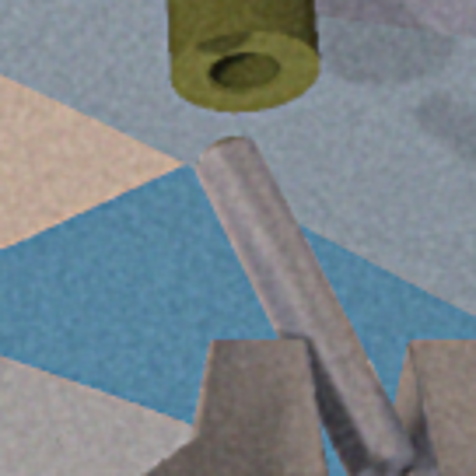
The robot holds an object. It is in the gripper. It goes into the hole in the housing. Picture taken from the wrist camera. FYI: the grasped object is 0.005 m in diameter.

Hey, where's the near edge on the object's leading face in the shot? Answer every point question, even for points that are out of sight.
[221, 139]
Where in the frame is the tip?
[221, 149]
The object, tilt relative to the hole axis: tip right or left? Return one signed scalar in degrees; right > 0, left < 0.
-21
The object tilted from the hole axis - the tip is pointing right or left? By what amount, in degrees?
left, 21°
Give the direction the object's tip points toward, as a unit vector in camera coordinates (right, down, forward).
[-0.37, -0.84, 0.39]
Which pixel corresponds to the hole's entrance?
[245, 73]
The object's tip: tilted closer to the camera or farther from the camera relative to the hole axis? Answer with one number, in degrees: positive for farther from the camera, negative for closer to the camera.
-3
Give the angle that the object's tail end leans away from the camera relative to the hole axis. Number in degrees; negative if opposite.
+3
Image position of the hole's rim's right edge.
[280, 71]
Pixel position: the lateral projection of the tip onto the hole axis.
[250, 151]
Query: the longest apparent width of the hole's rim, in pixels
70 px
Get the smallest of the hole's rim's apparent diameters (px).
37 px
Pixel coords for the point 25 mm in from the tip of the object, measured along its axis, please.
[370, 441]
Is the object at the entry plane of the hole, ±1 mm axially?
no
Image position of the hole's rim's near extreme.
[244, 54]
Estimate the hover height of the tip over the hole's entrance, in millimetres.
6.8 mm
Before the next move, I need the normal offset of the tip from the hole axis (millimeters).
2.2 mm
